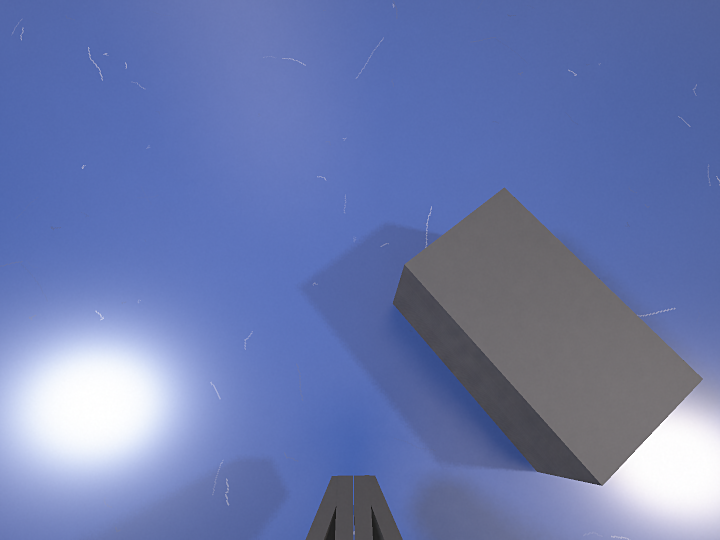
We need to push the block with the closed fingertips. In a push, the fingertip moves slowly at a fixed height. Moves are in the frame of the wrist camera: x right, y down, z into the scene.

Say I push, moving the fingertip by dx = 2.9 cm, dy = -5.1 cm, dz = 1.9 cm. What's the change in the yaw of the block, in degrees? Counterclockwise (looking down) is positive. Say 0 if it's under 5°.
-26

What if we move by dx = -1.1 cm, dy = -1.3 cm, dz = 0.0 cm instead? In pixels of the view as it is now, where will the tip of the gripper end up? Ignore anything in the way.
(306, 441)
